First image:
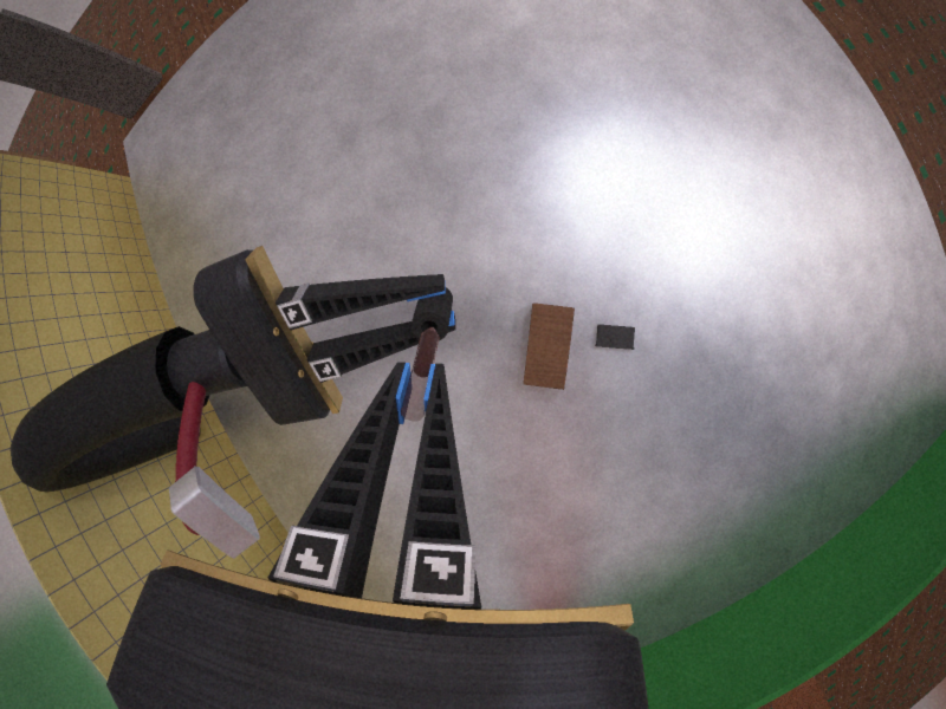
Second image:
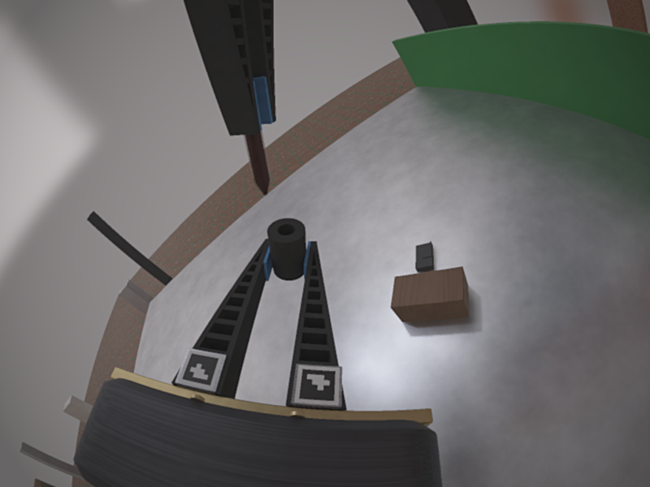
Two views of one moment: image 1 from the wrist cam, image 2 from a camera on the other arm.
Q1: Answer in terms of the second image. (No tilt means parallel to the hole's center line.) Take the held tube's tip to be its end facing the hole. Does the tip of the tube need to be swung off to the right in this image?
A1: No.
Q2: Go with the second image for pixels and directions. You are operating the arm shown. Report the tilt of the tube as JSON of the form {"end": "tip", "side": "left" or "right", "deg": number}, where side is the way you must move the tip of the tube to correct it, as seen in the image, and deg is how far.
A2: {"end": "tip", "side": "left", "deg": 5}
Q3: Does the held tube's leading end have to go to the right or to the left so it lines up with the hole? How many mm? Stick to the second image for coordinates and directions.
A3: 9 mm right
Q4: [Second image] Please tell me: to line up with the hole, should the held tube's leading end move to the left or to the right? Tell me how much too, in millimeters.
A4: 9 mm right
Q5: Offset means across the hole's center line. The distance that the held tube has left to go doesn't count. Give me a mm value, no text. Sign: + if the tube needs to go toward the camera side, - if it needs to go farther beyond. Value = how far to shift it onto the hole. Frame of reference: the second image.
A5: 9
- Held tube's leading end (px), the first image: (432, 329)
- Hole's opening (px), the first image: (429, 327)
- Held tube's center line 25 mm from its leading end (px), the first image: (424, 358)
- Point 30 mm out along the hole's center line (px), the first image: (421, 364)
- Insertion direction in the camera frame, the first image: [0.04, -0.66, 0.75]
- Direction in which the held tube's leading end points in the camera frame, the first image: [0.04, -0.59, 0.81]
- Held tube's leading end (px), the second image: (265, 195)
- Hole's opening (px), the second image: (286, 229)
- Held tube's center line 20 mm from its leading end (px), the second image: (258, 159)
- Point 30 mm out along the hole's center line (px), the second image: (281, 179)
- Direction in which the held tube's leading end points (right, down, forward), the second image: [0.07, 0.74, 0.67]
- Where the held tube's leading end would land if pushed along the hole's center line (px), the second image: (269, 221)
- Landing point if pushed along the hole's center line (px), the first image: (436, 309)
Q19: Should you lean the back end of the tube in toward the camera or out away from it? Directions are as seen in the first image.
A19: away
